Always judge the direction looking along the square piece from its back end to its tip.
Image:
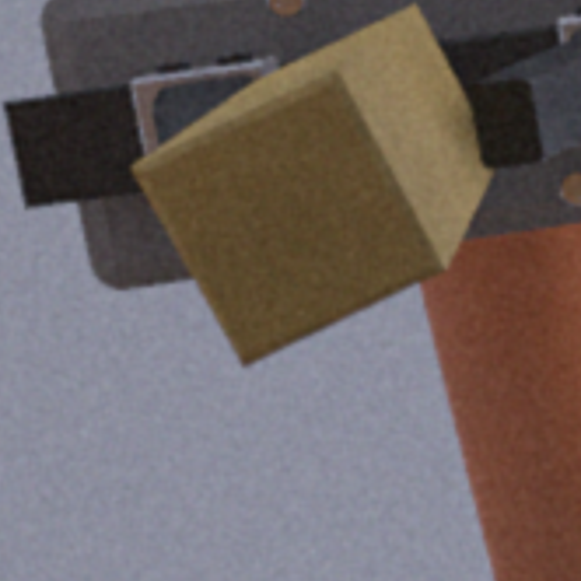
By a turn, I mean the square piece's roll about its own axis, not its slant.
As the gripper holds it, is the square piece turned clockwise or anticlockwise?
Clockwise
